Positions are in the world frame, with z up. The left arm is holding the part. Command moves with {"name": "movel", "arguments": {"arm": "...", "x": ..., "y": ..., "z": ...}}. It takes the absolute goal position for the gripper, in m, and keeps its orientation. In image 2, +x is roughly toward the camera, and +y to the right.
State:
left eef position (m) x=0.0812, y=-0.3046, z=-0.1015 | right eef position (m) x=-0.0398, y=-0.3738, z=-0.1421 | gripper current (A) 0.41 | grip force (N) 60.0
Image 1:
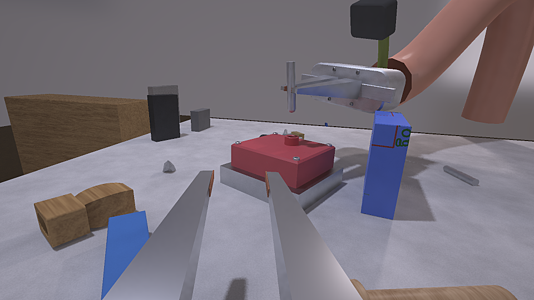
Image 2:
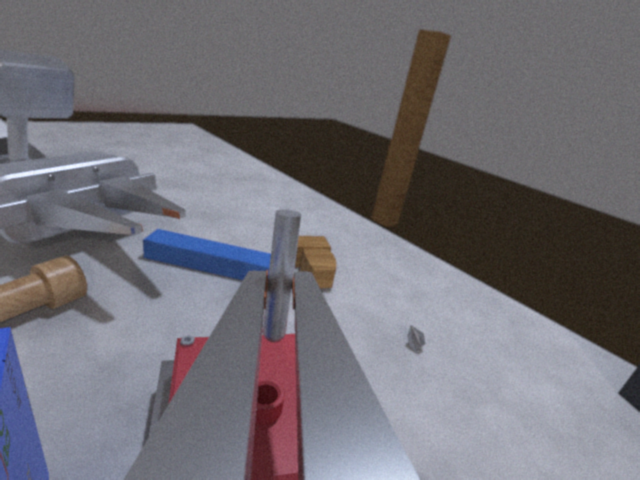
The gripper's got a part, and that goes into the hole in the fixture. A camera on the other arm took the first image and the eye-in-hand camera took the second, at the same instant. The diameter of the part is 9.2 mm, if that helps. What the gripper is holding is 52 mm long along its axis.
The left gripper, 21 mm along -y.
{"name": "movel", "arguments": {"arm": "left", "x": 0.0812, "y": -0.3256, "z": -0.1015}}
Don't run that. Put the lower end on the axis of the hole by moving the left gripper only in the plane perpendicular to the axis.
{"name": "movel", "arguments": {"arm": "left", "x": 0.0835, "y": -0.3048, "z": -0.1015}}
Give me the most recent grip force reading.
60.0 N
